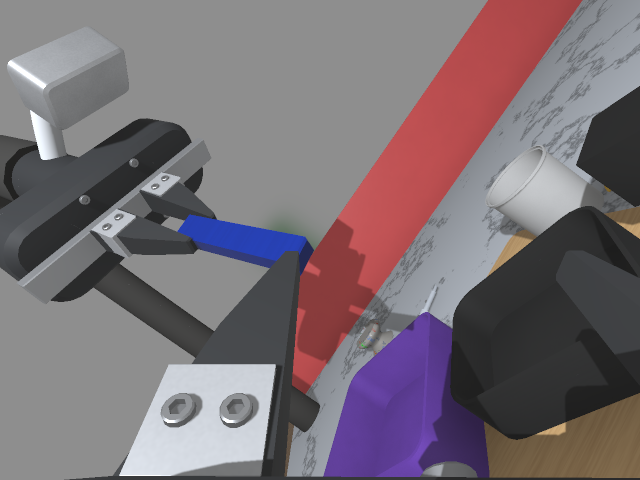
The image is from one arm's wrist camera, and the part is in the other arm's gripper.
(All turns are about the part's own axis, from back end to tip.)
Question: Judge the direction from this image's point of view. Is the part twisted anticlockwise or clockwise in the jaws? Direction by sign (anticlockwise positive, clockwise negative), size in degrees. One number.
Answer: 10.7
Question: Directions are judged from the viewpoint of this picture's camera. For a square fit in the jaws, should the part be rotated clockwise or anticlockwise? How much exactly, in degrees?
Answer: clockwise, 10.7°
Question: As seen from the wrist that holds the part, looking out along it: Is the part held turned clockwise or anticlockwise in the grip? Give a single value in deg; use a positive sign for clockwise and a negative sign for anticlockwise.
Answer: 10.7
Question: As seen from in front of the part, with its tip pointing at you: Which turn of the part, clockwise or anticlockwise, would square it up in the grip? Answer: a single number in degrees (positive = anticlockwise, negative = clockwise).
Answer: -10.7
